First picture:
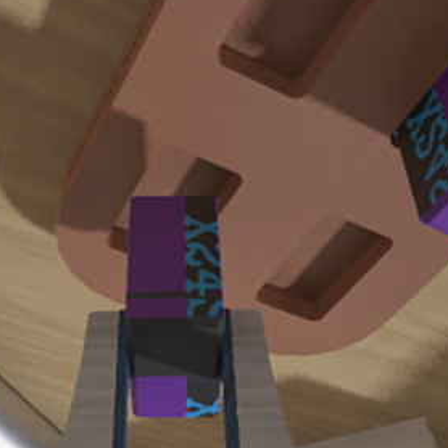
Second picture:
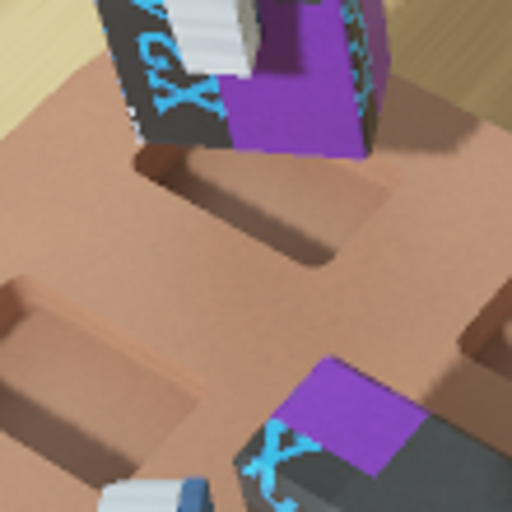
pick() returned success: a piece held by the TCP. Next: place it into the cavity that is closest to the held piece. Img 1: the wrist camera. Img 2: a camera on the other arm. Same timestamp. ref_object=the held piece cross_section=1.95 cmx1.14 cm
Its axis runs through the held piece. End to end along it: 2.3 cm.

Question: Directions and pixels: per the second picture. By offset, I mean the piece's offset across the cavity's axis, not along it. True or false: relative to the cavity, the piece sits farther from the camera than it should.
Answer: False
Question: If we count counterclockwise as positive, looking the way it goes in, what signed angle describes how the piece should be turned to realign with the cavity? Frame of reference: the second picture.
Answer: -27.3°
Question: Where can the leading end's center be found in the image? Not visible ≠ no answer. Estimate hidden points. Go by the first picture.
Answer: [173, 246]
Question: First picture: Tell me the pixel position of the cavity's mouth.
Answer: [171, 212]
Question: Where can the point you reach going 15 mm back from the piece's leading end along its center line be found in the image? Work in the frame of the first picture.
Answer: [174, 327]
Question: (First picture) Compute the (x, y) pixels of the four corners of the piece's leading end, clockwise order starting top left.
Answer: [136, 196], [210, 195], [207, 290], [141, 290]
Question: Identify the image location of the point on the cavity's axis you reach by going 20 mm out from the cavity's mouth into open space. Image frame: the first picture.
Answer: [169, 311]
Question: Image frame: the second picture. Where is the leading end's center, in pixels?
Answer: [266, 105]
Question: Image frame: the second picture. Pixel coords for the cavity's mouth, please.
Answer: [267, 169]
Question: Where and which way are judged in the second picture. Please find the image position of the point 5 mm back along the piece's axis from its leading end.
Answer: [257, 63]
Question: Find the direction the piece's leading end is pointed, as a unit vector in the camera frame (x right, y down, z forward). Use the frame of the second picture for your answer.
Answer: [0.02, 0.49, 0.87]
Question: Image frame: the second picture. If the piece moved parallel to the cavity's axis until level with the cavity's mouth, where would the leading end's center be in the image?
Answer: [280, 175]
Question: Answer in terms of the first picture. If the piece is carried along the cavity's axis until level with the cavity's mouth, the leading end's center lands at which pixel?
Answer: [174, 206]
